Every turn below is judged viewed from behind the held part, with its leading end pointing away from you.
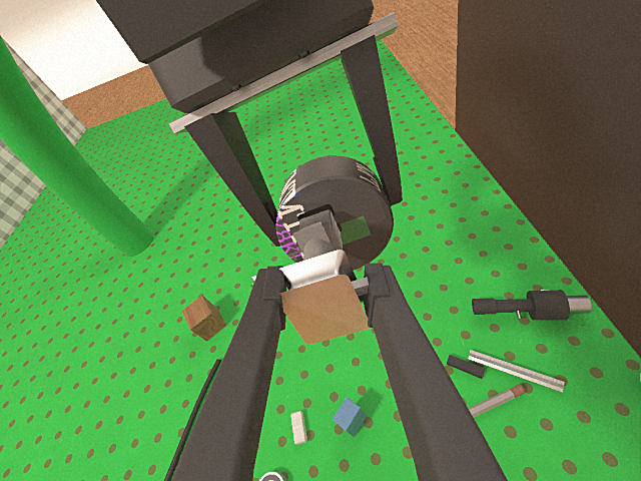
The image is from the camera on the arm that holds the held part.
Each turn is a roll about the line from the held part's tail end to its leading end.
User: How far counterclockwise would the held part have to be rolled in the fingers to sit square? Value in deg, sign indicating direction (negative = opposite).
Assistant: -21
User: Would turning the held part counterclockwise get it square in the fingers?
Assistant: No
